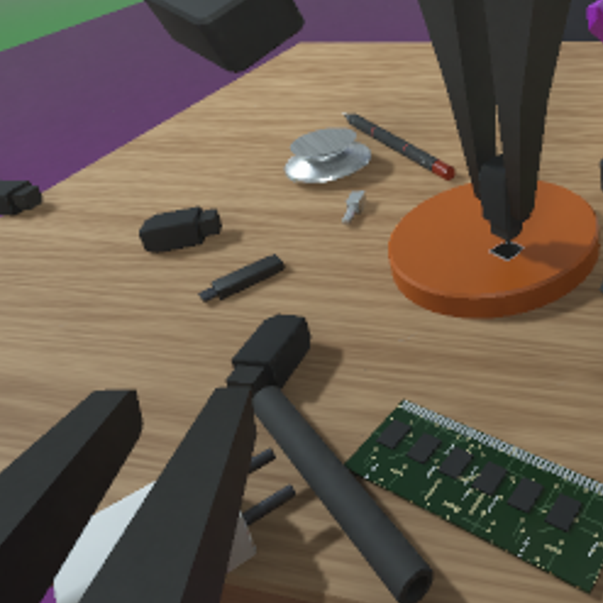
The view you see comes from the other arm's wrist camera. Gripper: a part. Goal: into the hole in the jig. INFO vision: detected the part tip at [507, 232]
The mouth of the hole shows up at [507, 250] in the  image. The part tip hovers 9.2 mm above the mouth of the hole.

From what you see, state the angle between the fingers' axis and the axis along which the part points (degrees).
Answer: 0°
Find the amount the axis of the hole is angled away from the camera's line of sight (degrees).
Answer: 56°
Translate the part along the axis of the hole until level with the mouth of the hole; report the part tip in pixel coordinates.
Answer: [509, 248]
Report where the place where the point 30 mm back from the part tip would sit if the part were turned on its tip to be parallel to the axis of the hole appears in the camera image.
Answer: [501, 178]
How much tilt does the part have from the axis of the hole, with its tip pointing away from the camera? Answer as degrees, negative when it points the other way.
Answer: 2
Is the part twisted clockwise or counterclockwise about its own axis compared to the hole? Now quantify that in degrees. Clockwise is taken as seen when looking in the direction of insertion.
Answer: Can't tell exactly from this view: probably between 8° clockwise and 32° counterclockwise. A closer look or another angle would help.
